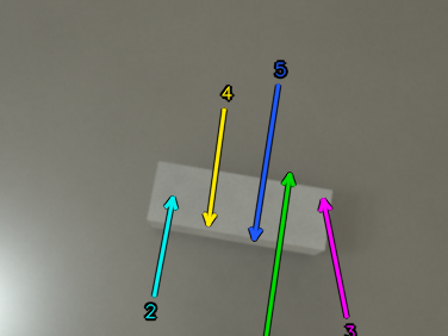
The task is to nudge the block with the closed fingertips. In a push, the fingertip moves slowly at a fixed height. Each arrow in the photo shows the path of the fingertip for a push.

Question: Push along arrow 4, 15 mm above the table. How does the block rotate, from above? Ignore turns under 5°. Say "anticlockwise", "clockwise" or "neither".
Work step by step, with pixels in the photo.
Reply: The push goes from (224, 109) to (208, 224).
In the photo, it goes mostly down.
The center of mass is at (238, 209).
The push's line passes left of the center of mass.
Pushing down, left of the center of mass, turns it counterclockwise.
Answer: anticlockwise
